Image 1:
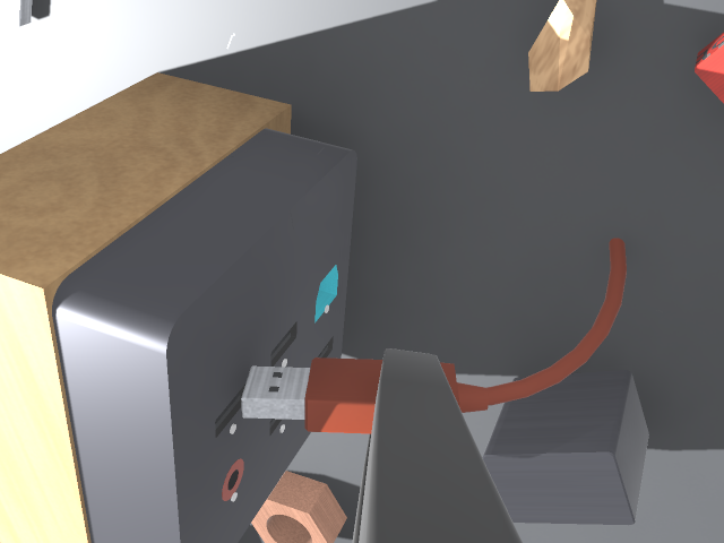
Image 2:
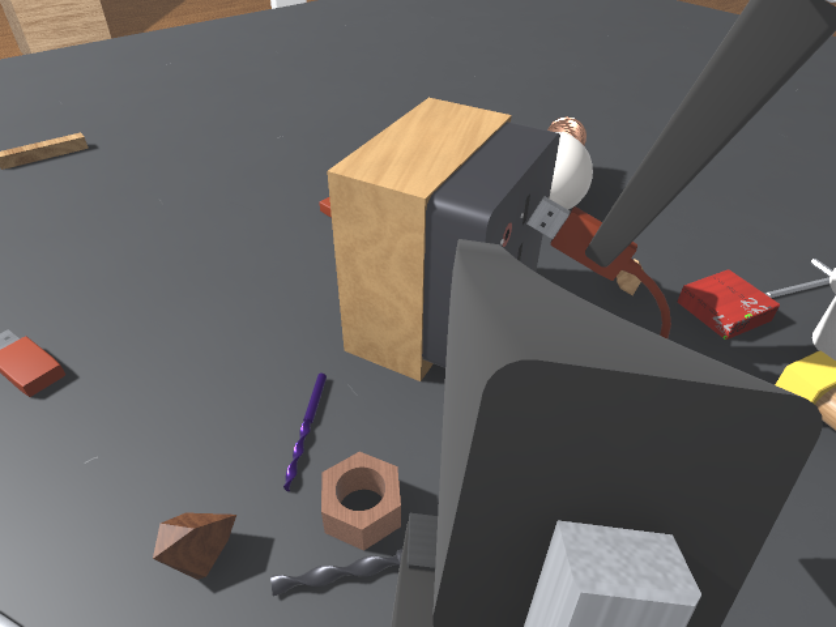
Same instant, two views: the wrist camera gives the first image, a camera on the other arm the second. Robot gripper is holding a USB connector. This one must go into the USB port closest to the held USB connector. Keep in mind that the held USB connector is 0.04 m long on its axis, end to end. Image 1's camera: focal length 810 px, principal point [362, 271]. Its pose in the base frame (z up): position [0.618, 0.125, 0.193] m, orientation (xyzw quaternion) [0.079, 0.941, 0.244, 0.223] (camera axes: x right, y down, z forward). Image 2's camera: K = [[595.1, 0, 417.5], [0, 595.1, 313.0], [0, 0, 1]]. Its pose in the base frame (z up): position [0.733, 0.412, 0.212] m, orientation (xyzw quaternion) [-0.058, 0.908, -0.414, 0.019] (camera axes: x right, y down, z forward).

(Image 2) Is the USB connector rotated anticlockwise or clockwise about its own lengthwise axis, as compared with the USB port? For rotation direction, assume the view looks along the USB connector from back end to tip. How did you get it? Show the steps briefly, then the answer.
Across its tip, its midline runs from [527, 222] to [543, 197]
Matched to the USB port, that would run from [528, 220] to [542, 198]
So it's rolled about 10° clockwise
Answer: Clockwise
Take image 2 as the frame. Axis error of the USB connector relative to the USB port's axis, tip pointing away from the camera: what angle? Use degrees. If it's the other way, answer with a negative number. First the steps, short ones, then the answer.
If it were straight, the USB connector would be seen about 77° from end-on
It's seen about 91° from end-on
Its back end leans 91 - 77 = 14° further from the camera, so its tip points nearer to the camera
Answer: -14
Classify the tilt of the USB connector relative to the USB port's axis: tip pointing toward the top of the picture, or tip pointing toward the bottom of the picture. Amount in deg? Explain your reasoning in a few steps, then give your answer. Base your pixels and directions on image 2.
Tip at [535, 209]
30 mm back along its center line: [601, 249]
If it were straight, that would be at [611, 230]
The difference has a component of 21.1 px toward the bottom of the picture
At about 2.68 px/mm, that's 21.1 / 2.68 = 7.9 mm
Its back end leans asin(7.9 / 30) = 15° that way, so its tip points toward the top of the picture
Answer: 15° up
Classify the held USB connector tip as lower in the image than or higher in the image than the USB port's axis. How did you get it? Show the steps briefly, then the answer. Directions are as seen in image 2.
Tip at [535, 209], USB port at [526, 209]
Gap along the axis ≈ 2.3 mm
Pushed straight in, it lands at [529, 208]
Its miss has a component of 1.9 px toward the top of the picture
Scale that way ≈ 2.63 px/mm
Offset = 1.9 / 2.63 = 0.7 mm
Answer: Higher
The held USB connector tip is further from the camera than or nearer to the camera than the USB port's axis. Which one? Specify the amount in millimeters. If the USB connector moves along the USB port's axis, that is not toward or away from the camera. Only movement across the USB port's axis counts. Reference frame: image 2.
4.6 mm further
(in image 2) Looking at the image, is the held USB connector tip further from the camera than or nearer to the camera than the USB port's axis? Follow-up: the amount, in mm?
4.6 mm further
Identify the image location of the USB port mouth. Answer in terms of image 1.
[231, 409]
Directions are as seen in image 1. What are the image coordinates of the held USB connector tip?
[246, 391]
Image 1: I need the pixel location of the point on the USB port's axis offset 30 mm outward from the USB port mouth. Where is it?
[374, 461]
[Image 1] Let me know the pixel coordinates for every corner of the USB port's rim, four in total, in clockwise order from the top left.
[247, 381], [247, 399], [215, 438], [215, 420]
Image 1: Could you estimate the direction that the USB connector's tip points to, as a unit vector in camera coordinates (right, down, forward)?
[-1.00, -0.03, 0.02]
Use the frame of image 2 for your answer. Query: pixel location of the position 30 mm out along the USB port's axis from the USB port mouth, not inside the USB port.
[603, 230]
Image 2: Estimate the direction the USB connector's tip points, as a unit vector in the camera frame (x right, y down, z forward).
[-0.85, -0.52, 0.05]
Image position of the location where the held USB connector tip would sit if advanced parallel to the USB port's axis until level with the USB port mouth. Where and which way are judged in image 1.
[236, 387]
